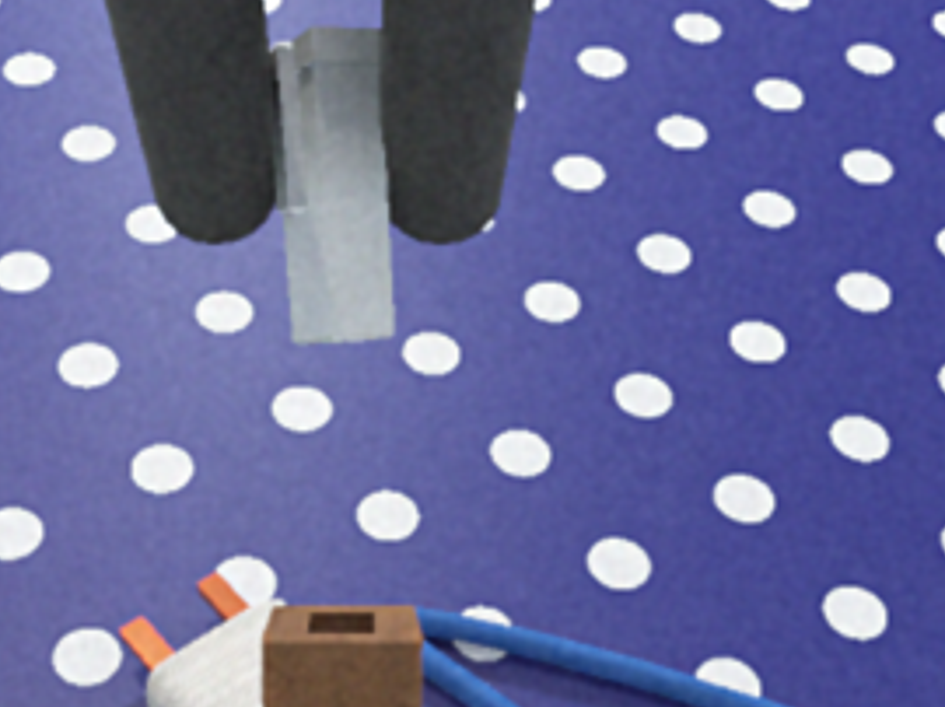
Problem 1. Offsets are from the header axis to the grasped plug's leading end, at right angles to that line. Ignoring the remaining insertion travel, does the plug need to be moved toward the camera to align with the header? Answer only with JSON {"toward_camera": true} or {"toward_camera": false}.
{"toward_camera": false}
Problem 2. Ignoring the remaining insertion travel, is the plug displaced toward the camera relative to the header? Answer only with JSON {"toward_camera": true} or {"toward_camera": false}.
{"toward_camera": true}
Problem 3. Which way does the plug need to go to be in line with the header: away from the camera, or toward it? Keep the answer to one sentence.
It needs to go away from the camera.
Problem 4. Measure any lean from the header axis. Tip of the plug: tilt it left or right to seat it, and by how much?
Left by 4°
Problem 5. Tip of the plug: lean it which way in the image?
Left
